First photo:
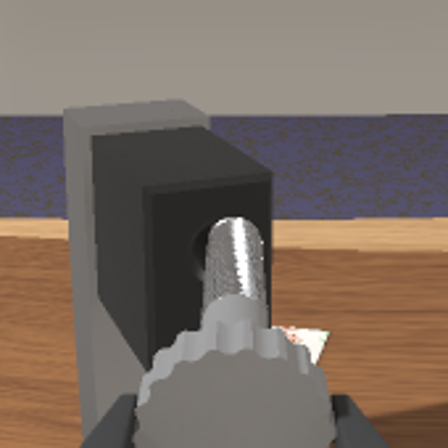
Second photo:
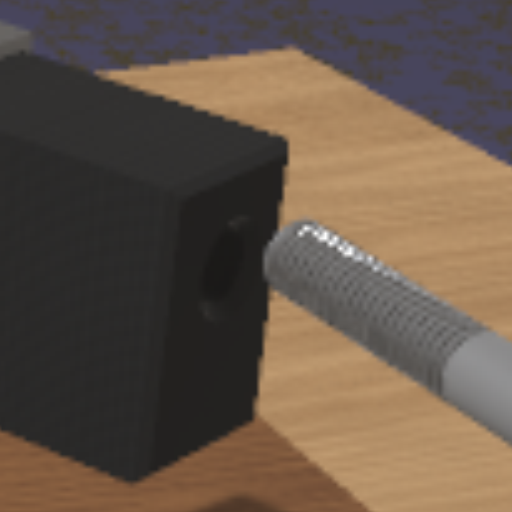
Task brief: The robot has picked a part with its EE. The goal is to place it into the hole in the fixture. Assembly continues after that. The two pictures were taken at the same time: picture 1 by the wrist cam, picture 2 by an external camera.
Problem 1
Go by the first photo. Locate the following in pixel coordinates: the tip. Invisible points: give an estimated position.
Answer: (234, 241)
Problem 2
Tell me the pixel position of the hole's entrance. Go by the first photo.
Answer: (220, 250)
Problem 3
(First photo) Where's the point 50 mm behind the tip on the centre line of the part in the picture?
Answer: (234, 345)
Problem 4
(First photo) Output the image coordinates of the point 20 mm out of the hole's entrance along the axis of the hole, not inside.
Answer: (254, 282)
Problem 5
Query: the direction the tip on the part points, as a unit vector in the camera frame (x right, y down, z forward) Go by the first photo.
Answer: [0.00, -0.21, 0.98]
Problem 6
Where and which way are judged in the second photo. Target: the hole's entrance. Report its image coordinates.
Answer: (231, 269)
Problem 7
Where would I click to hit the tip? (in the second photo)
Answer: (295, 255)
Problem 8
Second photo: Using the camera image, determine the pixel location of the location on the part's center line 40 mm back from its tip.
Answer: (470, 367)
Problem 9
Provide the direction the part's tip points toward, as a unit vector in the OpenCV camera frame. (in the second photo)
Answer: [-0.41, -0.34, 0.85]
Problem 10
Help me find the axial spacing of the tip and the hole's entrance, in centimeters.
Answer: 1.1 cm
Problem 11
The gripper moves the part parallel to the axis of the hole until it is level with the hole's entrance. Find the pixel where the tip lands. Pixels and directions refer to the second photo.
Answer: (233, 233)
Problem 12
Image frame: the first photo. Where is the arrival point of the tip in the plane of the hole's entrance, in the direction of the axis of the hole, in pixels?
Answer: (217, 226)
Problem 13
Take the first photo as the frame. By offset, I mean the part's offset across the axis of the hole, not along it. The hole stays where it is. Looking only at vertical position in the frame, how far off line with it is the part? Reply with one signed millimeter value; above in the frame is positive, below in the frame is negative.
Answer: +6 mm
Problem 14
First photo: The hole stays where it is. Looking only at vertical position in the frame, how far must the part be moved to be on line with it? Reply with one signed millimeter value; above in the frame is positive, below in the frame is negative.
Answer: -6 mm
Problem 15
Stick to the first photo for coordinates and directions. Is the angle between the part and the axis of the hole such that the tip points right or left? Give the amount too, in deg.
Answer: Right, 22 deg
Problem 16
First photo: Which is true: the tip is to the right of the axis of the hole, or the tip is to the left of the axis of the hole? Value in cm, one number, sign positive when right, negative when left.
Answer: -0.1
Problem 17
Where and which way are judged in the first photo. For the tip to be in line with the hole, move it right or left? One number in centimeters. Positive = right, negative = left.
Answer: 0.1
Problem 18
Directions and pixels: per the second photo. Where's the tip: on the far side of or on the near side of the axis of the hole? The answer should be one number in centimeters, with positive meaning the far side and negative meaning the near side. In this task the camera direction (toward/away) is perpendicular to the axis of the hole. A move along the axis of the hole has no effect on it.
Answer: -0.3
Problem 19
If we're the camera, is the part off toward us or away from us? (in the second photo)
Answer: toward us
